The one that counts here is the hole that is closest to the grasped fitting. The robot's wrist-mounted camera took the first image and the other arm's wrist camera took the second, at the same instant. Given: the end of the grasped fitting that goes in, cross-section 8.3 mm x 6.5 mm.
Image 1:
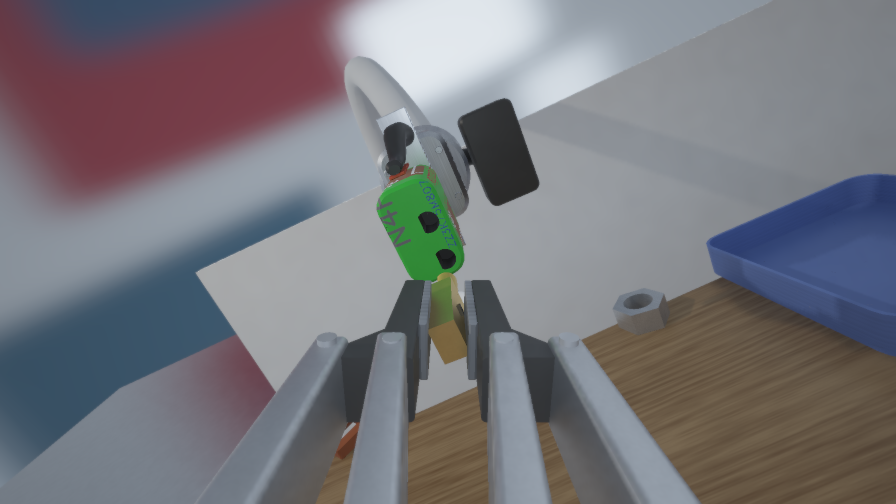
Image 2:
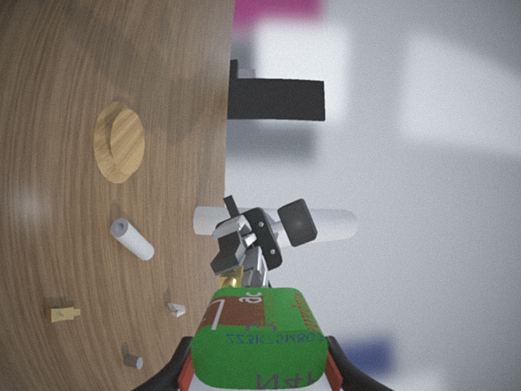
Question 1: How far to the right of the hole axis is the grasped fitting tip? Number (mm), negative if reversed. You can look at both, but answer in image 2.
-2.1
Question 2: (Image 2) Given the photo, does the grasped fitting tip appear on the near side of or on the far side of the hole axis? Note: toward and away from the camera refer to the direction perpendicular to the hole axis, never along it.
Far side
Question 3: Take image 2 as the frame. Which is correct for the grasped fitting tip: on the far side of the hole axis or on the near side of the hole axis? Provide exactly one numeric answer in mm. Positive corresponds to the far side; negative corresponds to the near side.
+1.5
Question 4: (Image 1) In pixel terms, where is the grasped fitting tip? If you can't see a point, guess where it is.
[446, 281]
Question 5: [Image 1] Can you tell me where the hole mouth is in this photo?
[445, 259]
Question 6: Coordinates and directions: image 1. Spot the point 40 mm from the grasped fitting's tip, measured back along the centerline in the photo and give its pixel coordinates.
[448, 336]
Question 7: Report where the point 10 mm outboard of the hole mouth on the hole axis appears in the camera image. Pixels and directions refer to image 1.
[445, 267]
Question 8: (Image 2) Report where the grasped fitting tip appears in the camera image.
[227, 290]
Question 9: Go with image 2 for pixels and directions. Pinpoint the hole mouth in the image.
[228, 302]
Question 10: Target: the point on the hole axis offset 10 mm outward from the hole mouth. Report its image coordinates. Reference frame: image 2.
[230, 294]
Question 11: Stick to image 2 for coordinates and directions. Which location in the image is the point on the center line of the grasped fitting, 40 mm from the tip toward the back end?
[234, 271]
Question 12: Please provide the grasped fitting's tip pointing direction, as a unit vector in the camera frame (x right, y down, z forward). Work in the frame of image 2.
[0.02, -0.04, -1.00]
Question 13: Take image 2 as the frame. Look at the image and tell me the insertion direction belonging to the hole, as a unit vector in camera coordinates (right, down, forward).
[0.02, -0.04, -1.00]
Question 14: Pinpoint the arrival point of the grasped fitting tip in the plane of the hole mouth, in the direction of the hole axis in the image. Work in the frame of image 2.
[223, 303]
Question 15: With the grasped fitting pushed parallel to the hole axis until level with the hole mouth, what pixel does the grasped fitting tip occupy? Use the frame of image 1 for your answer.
[445, 264]
